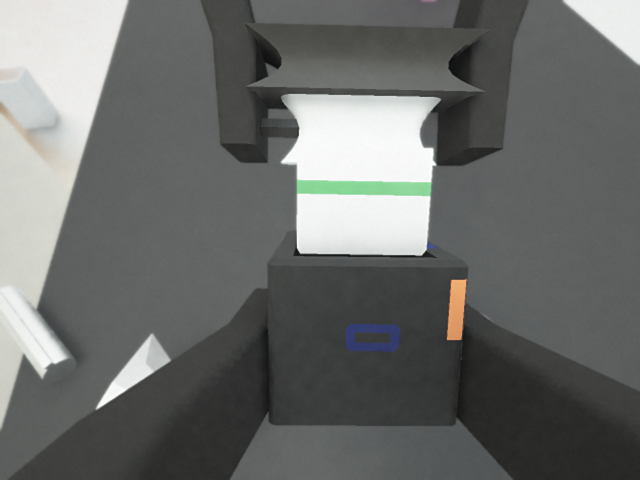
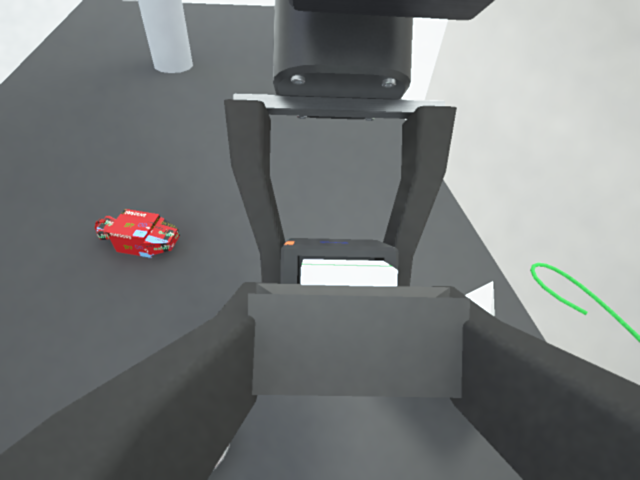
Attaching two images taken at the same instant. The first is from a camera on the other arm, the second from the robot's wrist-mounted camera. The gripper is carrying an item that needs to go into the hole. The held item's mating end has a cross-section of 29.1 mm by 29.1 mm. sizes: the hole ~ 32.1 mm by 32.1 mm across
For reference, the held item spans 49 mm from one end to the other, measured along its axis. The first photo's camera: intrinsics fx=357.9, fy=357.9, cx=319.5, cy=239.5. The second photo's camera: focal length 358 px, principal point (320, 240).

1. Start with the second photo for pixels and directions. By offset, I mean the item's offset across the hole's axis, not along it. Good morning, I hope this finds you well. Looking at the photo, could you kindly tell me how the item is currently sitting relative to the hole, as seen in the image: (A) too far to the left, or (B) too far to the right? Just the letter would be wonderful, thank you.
B
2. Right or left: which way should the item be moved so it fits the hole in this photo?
left
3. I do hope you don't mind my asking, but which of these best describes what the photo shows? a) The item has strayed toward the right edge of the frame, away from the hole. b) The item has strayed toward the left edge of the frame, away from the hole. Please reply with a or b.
a
